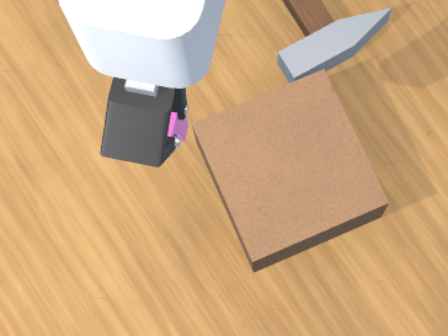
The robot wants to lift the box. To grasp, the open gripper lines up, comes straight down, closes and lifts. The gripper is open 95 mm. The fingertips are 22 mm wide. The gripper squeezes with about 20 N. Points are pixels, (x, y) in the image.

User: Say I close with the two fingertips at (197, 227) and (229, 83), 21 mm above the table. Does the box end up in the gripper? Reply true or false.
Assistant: false
